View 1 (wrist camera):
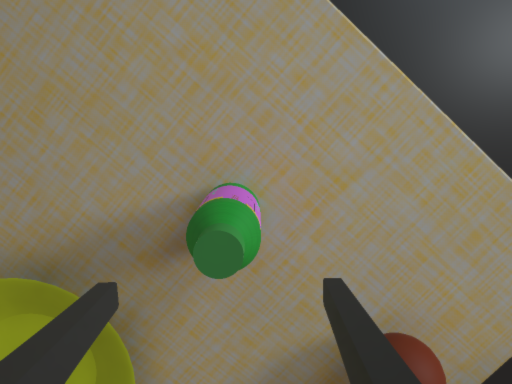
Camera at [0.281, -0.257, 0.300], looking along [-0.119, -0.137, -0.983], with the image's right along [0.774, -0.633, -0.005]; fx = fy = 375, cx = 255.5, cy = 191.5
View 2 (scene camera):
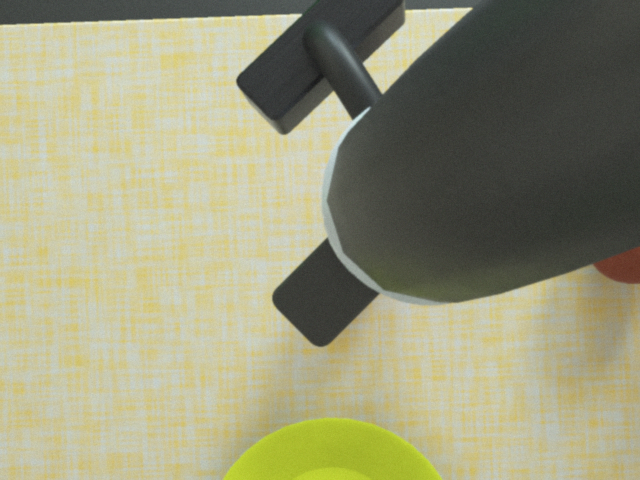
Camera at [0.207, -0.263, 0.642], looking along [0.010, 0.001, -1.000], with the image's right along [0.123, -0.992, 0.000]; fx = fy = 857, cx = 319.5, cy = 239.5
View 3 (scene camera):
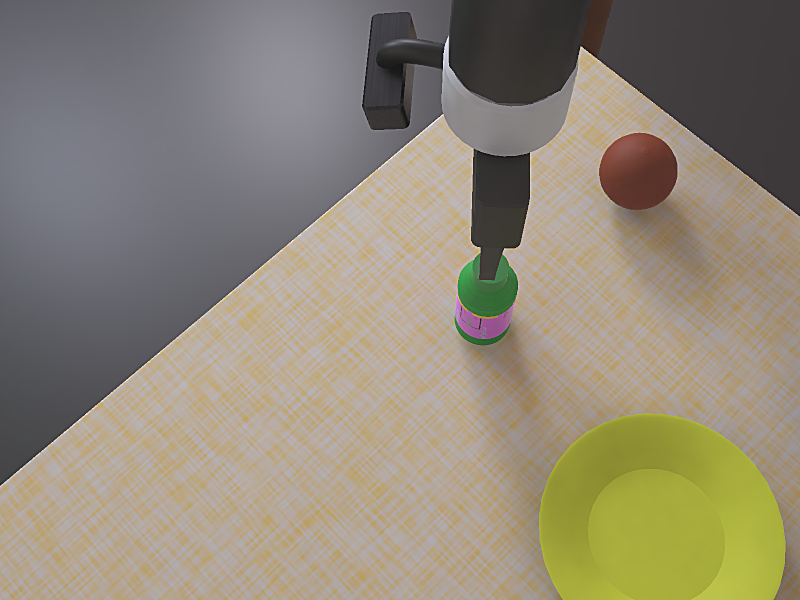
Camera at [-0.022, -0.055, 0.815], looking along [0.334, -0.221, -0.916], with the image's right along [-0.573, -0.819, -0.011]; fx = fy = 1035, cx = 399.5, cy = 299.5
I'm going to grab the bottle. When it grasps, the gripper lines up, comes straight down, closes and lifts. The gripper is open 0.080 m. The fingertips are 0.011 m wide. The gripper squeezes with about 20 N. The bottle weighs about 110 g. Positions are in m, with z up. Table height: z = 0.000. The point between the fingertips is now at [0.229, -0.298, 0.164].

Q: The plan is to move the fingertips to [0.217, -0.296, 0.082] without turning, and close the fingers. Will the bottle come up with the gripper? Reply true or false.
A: true

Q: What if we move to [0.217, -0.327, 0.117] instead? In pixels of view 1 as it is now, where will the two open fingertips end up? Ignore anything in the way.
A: [172, 306] and [323, 303]

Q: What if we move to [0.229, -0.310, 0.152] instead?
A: [147, 302] and [335, 298]
